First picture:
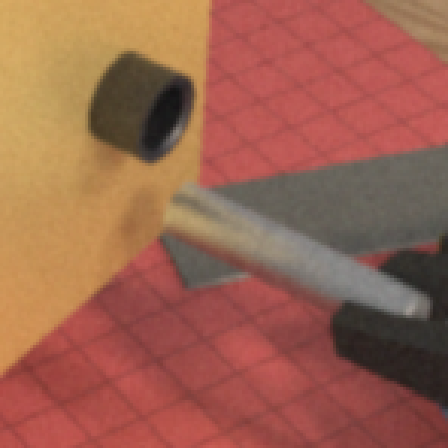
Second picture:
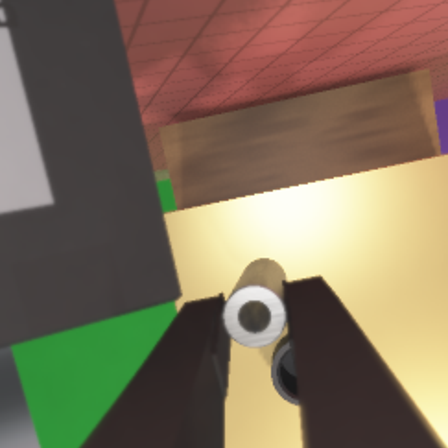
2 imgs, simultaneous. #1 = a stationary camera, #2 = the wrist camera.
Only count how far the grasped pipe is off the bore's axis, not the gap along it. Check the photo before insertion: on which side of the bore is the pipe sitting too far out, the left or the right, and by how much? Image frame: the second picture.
The left, 11.4 mm

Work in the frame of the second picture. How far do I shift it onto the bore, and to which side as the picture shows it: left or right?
11.4 mm to the right

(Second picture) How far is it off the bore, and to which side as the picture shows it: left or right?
11.4 mm to the left

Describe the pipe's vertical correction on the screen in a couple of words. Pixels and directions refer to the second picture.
Move it down

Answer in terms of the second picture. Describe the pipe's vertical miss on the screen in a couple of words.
Too far up

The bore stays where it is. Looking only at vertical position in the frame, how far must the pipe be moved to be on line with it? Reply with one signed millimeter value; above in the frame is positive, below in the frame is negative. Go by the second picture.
-24.7 mm
